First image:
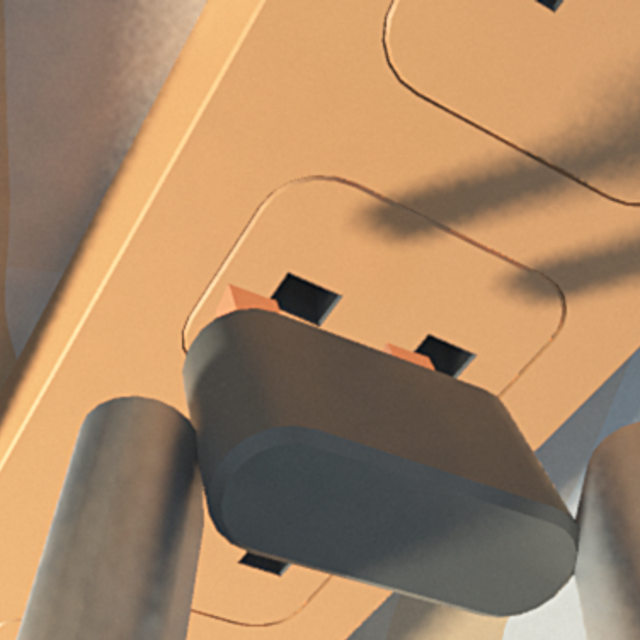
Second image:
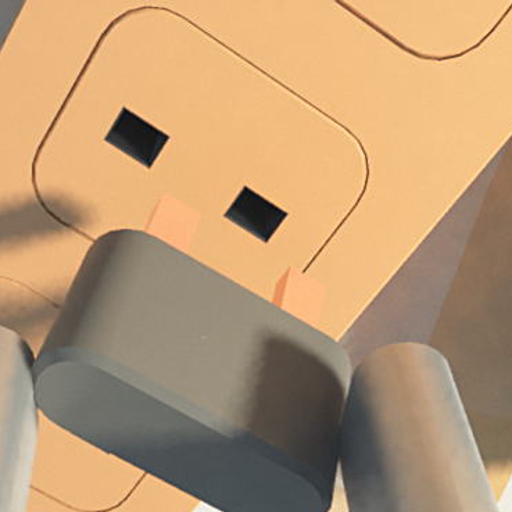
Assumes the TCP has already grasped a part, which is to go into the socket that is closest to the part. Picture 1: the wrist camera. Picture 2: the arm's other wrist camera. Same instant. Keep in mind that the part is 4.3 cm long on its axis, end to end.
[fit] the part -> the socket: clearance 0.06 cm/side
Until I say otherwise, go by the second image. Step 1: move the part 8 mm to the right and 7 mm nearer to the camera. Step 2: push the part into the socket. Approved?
Not yet. That move goes the wrong way. Swing the part's rear end 7° to the right and 14° nearer to the camera, pivoting on its tip. Roll it 3° clockwise, as seen from its rear end. Move the part 8 mm to the left and 7 mm nearer to the camera. Then push it straight in.
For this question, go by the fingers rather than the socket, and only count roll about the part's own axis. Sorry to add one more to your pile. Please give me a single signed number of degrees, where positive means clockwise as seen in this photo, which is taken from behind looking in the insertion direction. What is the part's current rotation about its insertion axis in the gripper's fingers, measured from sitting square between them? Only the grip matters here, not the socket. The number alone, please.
24
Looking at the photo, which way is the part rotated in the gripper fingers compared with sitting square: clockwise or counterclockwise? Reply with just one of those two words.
clockwise
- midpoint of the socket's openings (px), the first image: (374, 330)
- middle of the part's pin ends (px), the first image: (324, 333)
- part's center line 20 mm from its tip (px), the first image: (358, 415)
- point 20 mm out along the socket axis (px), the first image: (388, 435)
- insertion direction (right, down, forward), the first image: [-0.07, -0.76, 0.65]
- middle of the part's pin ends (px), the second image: (240, 247)
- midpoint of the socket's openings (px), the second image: (197, 177)
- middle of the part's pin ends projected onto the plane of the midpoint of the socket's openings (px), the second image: (241, 225)
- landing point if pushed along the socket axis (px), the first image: (320, 288)
